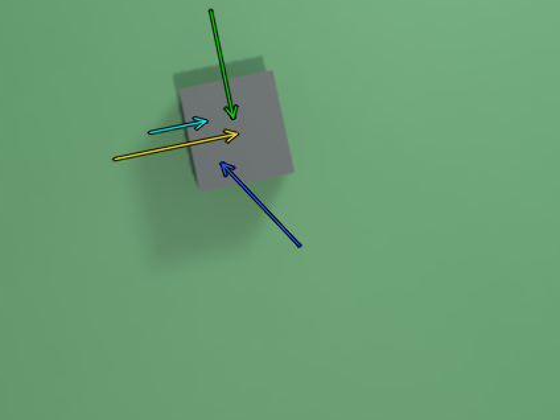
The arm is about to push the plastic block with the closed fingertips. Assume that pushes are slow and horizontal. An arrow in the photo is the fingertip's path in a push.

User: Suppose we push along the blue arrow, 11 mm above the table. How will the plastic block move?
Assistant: It slides, and turns clockwise by about 20° (seen from above).
